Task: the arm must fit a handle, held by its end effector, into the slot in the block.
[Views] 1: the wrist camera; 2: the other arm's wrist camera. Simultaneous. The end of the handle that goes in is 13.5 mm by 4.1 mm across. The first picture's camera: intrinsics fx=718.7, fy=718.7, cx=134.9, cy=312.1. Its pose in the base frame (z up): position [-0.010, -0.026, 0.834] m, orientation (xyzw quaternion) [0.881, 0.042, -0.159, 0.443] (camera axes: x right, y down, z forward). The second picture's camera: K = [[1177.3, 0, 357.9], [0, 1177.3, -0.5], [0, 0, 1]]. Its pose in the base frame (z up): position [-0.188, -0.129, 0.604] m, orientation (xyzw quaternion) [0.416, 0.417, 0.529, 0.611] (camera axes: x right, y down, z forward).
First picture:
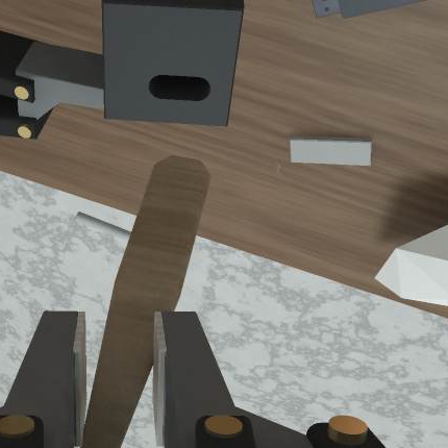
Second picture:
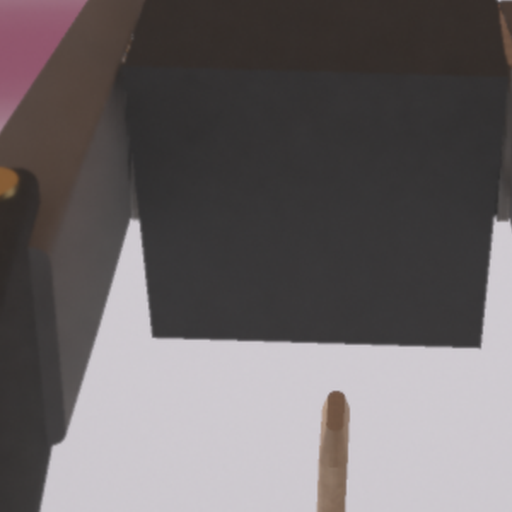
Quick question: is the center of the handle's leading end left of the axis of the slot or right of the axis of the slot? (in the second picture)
Right
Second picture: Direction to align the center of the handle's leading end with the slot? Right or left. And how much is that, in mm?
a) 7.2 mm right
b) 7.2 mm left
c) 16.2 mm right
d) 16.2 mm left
b
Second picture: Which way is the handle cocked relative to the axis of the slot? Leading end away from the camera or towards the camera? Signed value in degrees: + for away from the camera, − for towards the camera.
+9
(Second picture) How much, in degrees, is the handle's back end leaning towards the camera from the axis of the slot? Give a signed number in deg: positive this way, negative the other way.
+9
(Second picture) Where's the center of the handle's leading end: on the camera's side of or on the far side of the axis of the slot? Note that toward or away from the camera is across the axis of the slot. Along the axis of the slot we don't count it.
Far side
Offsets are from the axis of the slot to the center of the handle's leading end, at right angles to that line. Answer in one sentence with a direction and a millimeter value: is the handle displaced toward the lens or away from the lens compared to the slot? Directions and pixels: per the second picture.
It is displaced 2.0 mm away from the lens.
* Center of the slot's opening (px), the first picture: (179, 88)
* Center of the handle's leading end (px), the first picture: (185, 161)
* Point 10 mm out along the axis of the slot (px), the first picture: (178, 110)
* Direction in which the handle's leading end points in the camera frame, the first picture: [0.24, -0.77, 0.59]
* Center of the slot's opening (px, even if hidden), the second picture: (279, 212)
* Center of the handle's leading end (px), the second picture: (335, 410)
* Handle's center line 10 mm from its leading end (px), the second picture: (333, 464)
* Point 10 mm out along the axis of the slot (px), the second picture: (281, 272)
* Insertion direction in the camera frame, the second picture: [0.02, -0.85, -0.53]
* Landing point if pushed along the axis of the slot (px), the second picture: (337, 200)
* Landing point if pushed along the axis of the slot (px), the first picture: (190, 65)
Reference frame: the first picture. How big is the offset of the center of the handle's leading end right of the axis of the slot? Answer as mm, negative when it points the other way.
+2.6
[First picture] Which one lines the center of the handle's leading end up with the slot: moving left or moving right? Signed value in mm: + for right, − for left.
-2.6
